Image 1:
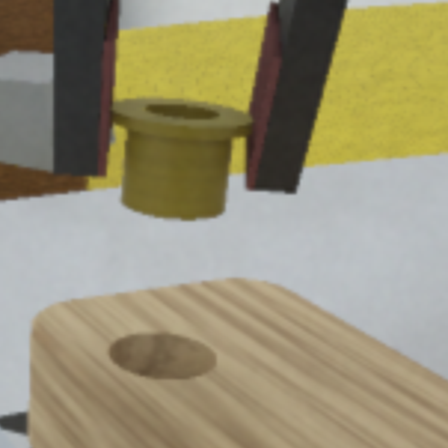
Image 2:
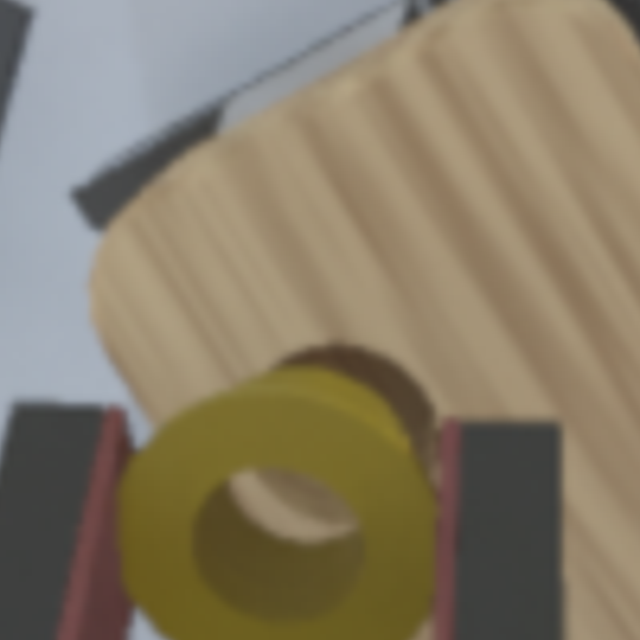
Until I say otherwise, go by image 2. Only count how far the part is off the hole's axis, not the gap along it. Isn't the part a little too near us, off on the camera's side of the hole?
Yes
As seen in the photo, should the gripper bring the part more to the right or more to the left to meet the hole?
It should bring it more to the right.
